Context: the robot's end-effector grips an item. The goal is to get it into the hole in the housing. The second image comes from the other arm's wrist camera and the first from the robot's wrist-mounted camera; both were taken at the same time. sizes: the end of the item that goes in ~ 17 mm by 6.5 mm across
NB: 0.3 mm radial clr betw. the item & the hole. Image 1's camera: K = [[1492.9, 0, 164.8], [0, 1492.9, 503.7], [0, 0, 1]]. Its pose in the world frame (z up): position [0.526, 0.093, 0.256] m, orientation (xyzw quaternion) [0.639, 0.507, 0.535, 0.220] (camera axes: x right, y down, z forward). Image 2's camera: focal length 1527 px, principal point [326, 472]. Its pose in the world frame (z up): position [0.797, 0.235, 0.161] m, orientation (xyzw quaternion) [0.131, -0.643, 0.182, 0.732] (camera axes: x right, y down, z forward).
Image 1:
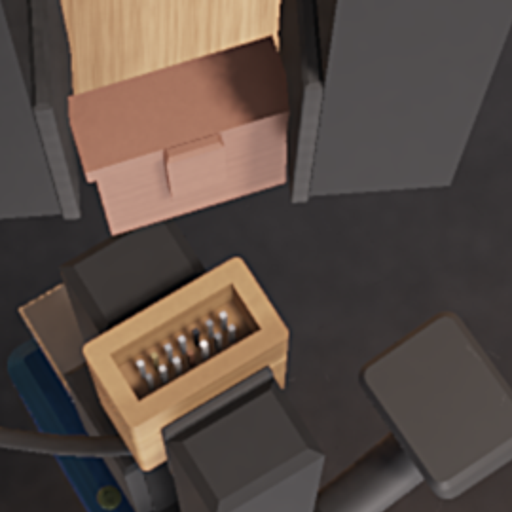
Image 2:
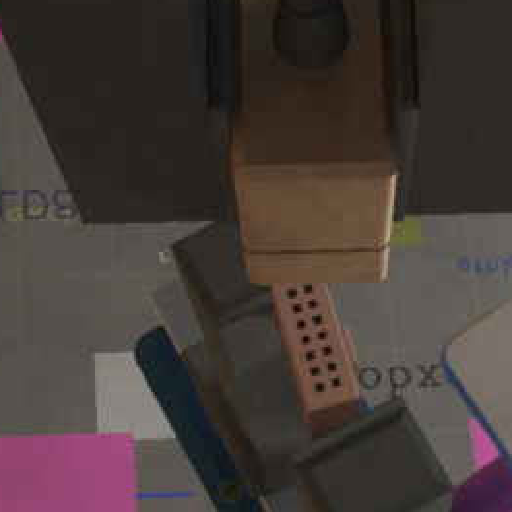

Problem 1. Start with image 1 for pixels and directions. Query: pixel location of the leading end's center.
[189, 178]

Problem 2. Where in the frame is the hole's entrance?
[185, 341]

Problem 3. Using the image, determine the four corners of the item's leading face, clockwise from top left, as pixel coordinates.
[94, 174], [264, 121], [285, 183], [112, 236]

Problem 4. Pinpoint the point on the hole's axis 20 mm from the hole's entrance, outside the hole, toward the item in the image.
[178, 285]

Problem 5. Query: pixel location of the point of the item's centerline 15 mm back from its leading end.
[180, 111]

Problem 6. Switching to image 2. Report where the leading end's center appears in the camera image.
[314, 337]

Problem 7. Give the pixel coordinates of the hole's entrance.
[314, 164]

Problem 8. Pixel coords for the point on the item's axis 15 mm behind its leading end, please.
[318, 369]

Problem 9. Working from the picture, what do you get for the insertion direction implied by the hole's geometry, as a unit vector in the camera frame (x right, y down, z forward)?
[0.00, -0.21, -0.98]

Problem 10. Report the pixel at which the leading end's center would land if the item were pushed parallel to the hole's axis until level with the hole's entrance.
[308, 193]

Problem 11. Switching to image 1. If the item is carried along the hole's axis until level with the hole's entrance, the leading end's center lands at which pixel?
[202, 326]

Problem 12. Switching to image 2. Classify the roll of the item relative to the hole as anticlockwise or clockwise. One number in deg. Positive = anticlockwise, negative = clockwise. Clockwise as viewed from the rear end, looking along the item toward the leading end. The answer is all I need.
-14

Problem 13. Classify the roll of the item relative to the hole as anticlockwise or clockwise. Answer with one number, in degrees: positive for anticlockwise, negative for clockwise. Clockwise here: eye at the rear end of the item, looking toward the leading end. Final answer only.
-14

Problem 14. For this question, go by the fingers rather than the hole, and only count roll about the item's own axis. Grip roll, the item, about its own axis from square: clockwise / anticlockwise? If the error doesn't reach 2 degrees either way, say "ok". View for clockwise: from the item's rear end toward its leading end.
Anticlockwise

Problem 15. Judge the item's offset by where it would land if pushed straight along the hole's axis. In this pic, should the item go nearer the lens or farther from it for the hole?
Farther

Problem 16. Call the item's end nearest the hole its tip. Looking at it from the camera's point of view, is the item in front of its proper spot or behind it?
front

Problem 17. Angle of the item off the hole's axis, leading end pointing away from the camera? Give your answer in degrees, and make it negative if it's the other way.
-2

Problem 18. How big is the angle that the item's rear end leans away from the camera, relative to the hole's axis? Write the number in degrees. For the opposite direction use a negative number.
+2

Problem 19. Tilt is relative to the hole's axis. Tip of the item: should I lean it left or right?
Right.

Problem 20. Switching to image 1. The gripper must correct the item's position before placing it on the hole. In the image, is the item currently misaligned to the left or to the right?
To the right

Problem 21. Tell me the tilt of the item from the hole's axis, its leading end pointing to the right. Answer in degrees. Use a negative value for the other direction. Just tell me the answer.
+1
